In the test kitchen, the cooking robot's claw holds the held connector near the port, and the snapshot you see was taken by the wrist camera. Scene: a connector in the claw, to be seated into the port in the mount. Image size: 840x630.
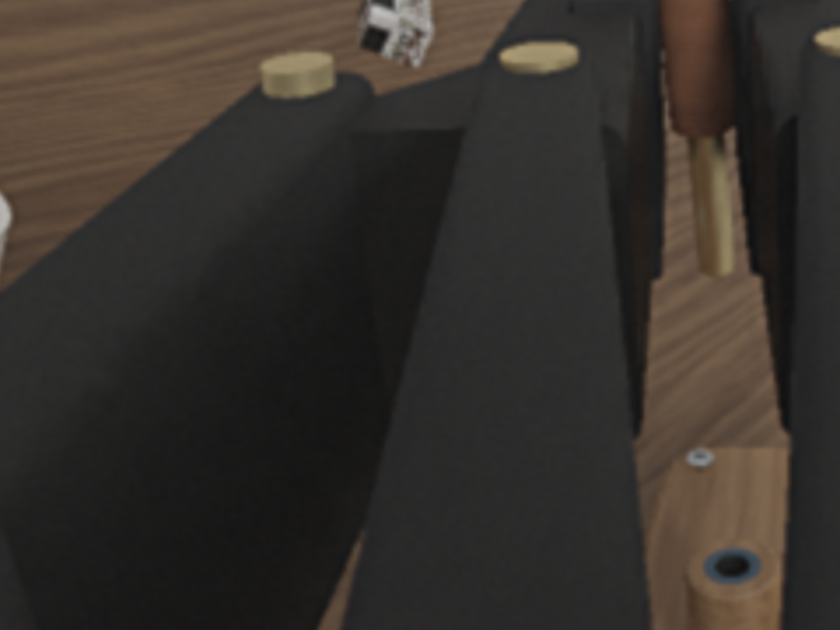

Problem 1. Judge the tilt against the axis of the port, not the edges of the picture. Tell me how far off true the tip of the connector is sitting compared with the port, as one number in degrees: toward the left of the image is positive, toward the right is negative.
-2°
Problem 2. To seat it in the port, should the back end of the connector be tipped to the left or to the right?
right
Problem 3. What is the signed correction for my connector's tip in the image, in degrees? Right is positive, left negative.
-2°
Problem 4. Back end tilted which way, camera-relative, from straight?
Toward the camera.
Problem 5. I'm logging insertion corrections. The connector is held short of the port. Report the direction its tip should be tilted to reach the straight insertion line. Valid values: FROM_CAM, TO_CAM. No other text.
TO_CAM
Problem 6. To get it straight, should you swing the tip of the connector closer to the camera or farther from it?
closer
